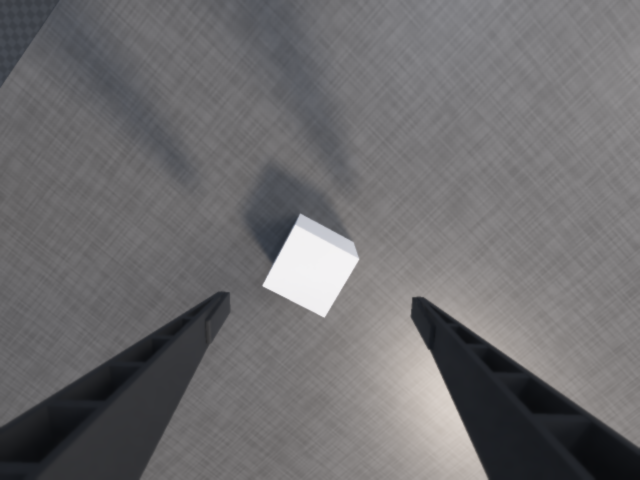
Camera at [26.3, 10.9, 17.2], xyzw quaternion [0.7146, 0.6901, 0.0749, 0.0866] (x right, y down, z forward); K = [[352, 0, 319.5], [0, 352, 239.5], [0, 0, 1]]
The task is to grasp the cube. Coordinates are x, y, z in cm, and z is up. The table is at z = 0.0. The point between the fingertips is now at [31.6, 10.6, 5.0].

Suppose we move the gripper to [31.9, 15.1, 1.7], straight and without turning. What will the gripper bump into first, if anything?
The cube

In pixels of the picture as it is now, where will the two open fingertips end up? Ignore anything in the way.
[345, 277] and [491, 281]

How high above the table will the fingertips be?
1.7 cm

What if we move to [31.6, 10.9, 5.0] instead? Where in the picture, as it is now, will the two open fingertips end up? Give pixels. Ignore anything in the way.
[238, 301] and [419, 306]

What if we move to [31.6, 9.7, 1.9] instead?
[227, 275] and [374, 279]

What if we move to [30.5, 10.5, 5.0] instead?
[225, 274] and [409, 279]

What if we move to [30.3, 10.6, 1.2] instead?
[248, 243] and [392, 247]

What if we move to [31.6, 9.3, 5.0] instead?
[195, 302] and [375, 307]
